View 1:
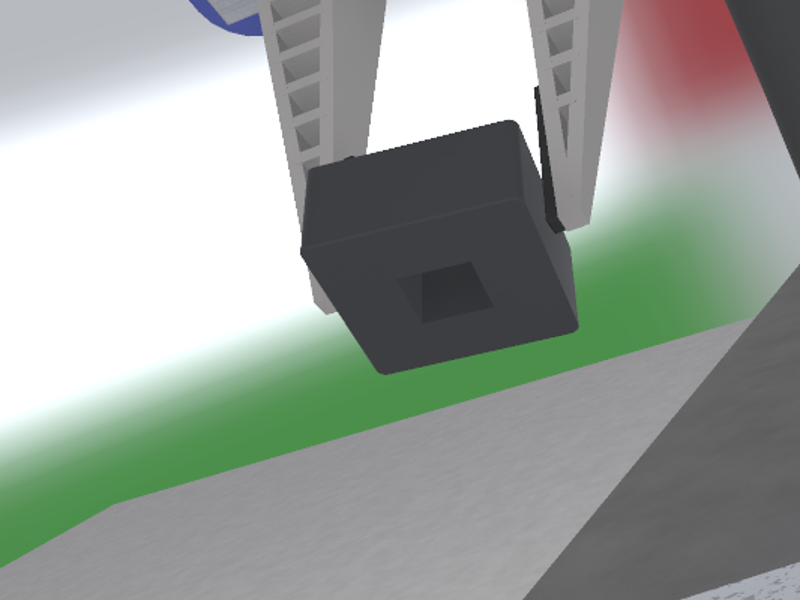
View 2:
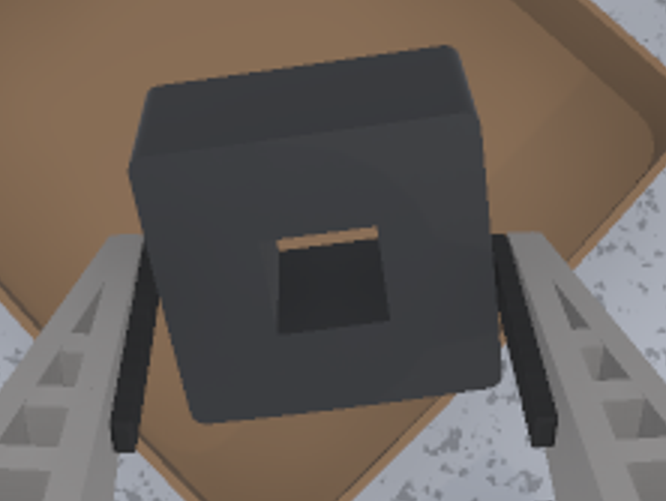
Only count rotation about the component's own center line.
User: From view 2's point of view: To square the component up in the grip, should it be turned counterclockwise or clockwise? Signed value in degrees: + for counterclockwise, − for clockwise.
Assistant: -9
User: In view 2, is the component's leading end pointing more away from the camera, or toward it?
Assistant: Away
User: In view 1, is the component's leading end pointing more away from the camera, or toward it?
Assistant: Toward
